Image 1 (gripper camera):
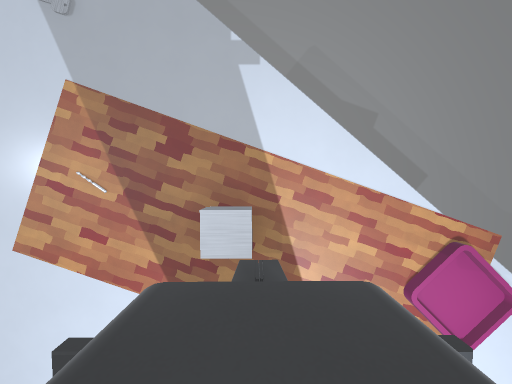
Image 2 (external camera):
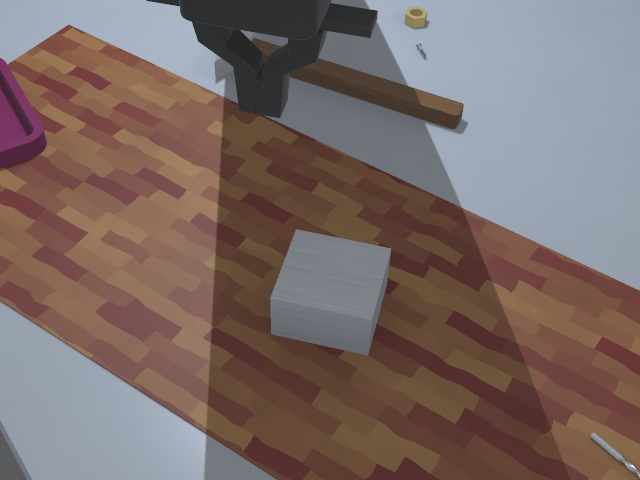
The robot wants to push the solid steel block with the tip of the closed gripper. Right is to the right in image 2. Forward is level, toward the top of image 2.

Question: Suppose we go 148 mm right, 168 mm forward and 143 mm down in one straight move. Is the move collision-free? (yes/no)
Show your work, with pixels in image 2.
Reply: Path of the gripper's tip: [263, 105] to [463, 114]
Height above the table: 182 mm to 39 mm
Nothing is in the way.
Answer: yes
